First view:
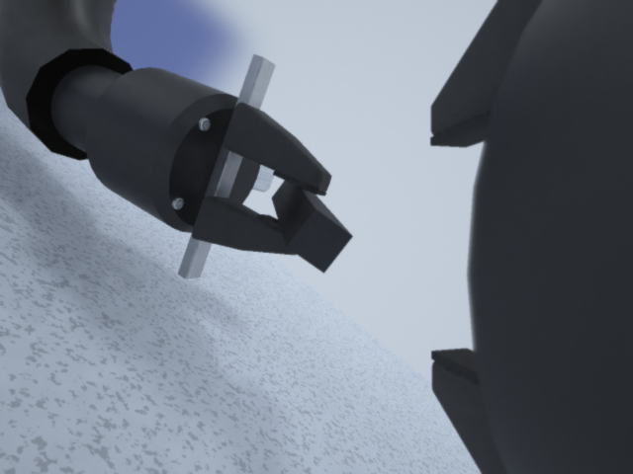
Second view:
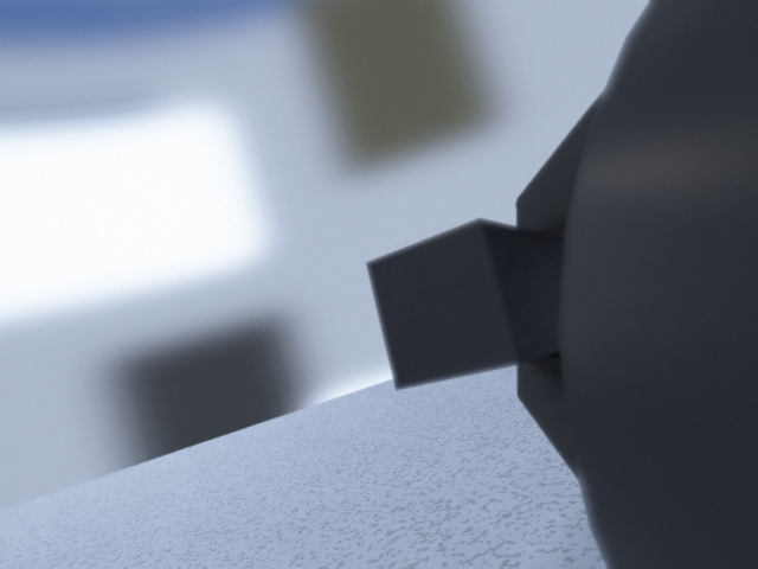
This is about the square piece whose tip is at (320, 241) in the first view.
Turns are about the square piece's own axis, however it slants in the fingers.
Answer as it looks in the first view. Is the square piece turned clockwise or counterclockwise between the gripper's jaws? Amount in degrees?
clockwise, 16°
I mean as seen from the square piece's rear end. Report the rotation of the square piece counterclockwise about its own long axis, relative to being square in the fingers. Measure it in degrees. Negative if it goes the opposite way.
16
